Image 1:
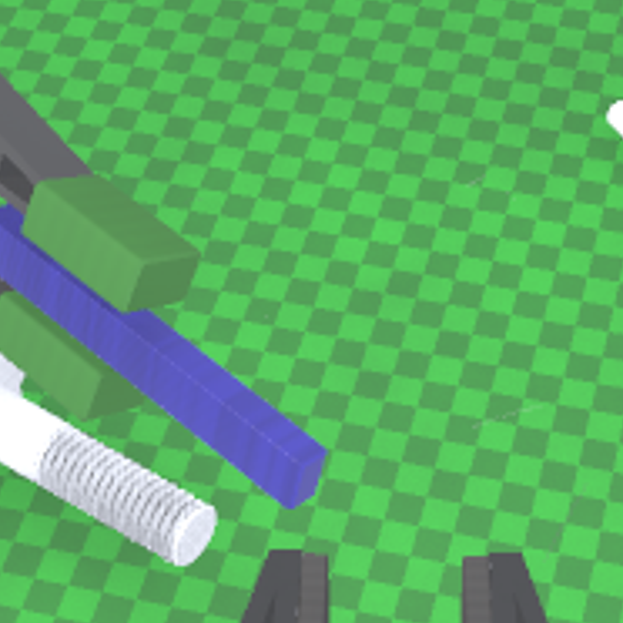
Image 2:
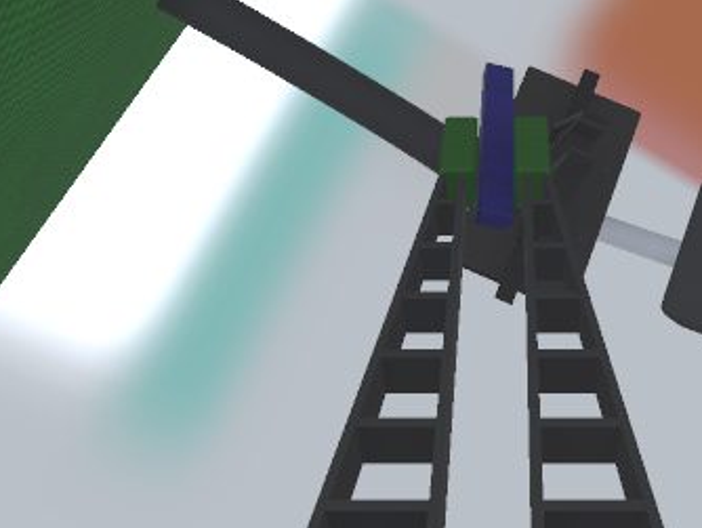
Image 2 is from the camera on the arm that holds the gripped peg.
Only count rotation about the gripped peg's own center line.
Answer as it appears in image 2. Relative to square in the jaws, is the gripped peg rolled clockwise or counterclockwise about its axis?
clockwise

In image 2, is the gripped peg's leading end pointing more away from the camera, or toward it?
away

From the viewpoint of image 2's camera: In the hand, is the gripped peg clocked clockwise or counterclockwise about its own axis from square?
clockwise

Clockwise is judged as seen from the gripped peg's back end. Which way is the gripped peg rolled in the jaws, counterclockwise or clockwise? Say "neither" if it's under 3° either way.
clockwise
